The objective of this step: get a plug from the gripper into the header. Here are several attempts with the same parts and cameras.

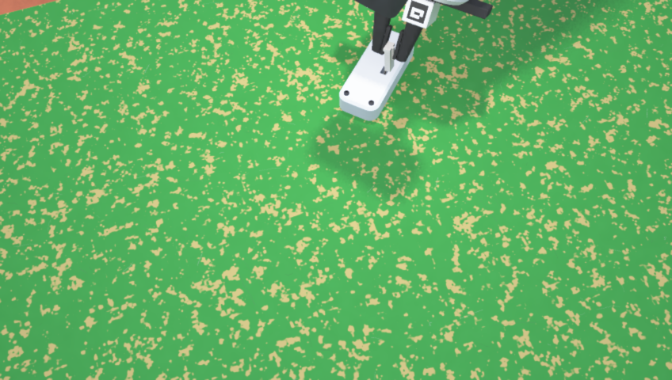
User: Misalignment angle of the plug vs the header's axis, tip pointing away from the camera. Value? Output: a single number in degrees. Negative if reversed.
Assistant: -8
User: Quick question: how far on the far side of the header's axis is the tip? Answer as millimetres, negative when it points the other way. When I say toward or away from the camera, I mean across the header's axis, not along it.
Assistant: -1.1
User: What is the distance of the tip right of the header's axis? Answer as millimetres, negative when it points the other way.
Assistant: 3.0
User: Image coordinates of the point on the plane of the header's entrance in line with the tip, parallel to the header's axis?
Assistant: [389, 72]
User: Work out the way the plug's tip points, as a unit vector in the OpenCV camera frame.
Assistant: [0.07, 0.61, 0.79]

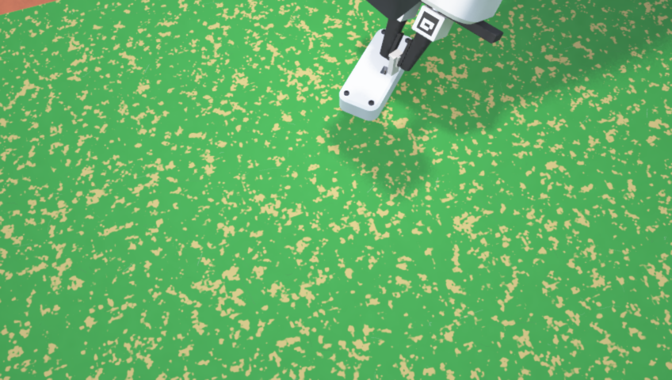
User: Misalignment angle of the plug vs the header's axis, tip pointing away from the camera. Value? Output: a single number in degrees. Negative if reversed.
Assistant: 1
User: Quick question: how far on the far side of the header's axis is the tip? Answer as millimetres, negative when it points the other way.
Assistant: -1.3
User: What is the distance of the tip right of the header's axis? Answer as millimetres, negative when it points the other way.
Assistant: 5.6
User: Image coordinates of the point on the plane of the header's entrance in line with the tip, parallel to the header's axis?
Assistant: [392, 72]
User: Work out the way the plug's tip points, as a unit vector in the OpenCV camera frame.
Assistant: [-0.04, 0.47, 0.88]

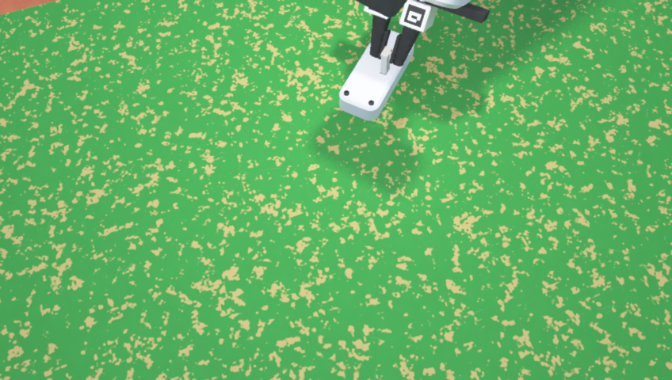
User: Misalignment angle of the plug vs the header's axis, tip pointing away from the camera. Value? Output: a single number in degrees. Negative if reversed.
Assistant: 0
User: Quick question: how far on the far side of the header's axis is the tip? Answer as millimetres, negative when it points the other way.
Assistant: 0.0
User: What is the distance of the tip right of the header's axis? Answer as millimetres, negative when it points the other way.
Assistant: 0.0
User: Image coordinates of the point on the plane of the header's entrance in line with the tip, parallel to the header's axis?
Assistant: [384, 70]
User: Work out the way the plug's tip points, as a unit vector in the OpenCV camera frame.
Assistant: [0.01, 0.48, 0.88]

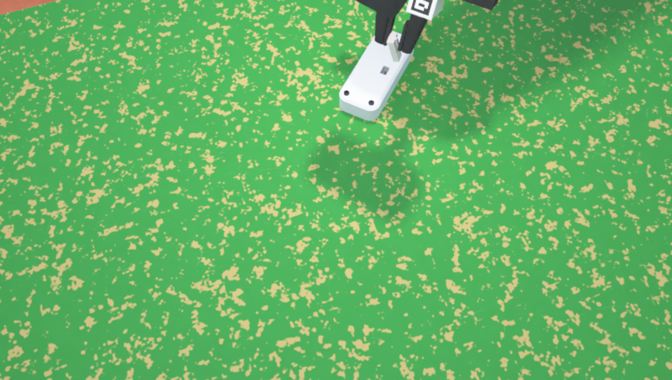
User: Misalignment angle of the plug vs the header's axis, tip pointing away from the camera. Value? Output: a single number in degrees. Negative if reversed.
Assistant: -1
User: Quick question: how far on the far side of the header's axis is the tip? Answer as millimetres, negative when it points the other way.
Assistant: -2.5
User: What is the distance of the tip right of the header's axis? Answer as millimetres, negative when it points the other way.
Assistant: 7.9
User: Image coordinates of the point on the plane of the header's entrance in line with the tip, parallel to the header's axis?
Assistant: [395, 74]
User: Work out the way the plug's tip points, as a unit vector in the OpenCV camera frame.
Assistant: [0.26, 0.50, 0.82]

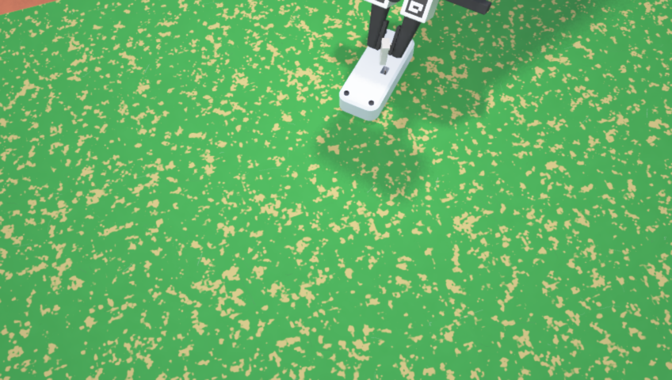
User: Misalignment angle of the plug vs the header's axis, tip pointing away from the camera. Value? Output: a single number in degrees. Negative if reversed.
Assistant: 3
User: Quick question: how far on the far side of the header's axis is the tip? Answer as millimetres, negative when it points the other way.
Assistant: -0.8
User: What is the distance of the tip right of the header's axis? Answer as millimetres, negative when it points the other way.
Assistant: -2.3
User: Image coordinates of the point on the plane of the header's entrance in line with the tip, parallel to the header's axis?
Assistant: [381, 71]
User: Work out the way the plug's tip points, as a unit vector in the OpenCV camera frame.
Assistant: [-0.05, 0.43, 0.90]

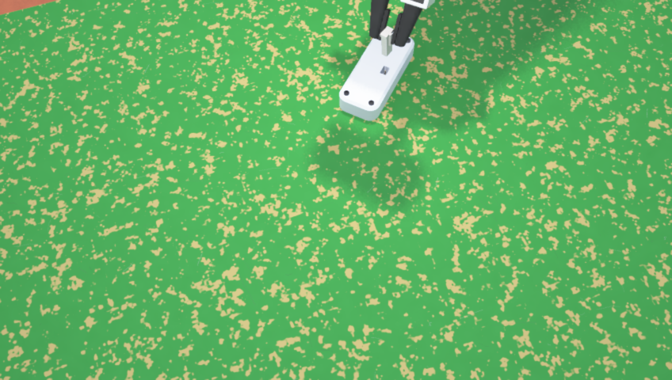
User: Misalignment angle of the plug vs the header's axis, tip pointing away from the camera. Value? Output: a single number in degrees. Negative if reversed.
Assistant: 0
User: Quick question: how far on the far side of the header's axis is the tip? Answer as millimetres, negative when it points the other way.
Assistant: -2.7
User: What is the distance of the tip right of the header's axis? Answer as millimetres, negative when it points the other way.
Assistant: 0.3
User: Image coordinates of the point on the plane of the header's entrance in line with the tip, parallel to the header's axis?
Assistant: [385, 73]
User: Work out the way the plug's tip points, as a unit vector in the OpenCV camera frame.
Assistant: [0.07, 0.49, 0.87]

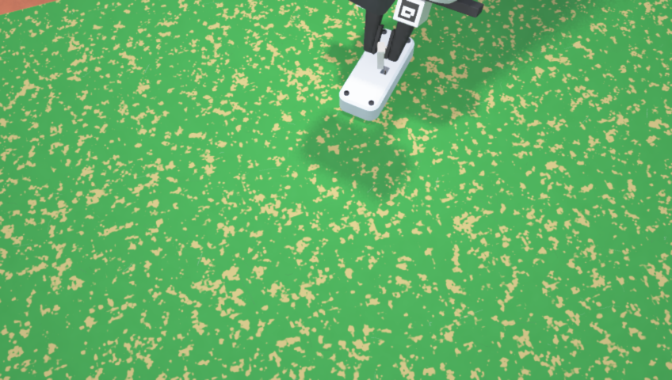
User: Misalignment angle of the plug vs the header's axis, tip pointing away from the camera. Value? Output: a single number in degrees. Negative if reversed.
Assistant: 2
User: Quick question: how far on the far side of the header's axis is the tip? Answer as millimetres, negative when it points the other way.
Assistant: 0.4
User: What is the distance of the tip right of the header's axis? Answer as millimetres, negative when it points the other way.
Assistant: -3.5
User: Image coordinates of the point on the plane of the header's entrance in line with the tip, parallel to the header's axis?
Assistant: [379, 69]
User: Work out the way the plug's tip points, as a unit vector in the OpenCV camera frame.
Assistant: [0.03, 0.46, 0.89]

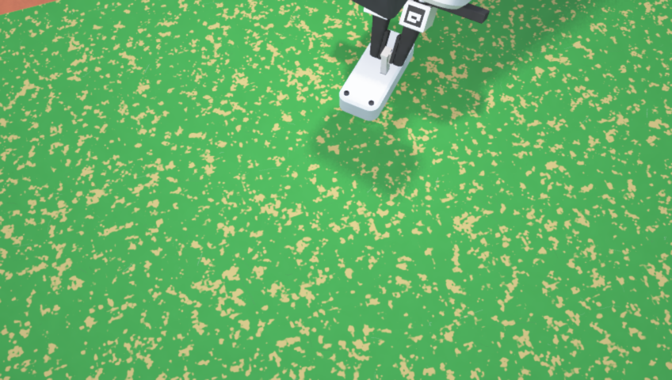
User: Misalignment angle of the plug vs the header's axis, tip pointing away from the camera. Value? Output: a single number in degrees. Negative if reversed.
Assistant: 0
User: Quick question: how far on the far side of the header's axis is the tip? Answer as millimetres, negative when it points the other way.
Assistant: -0.1
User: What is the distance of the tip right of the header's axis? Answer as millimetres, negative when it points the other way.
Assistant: 0.0
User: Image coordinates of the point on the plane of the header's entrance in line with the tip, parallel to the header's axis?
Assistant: [384, 70]
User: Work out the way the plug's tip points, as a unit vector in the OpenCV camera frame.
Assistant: [0.01, 0.48, 0.88]
